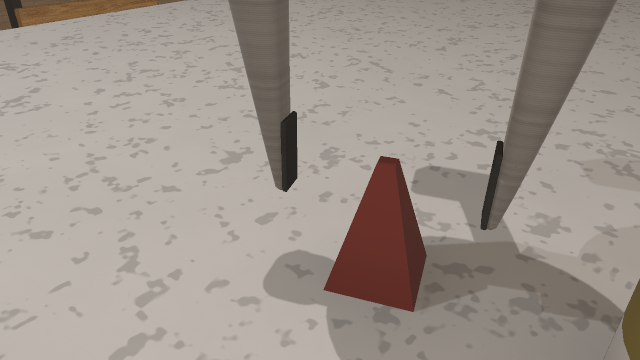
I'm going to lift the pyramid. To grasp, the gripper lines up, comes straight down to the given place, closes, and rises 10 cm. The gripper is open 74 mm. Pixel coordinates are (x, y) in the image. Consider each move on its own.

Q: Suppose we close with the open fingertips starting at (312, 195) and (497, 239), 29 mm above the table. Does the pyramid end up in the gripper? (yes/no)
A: yes

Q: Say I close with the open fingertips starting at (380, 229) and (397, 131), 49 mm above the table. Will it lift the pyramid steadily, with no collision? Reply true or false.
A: true

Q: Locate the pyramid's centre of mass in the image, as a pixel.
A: (380, 241)
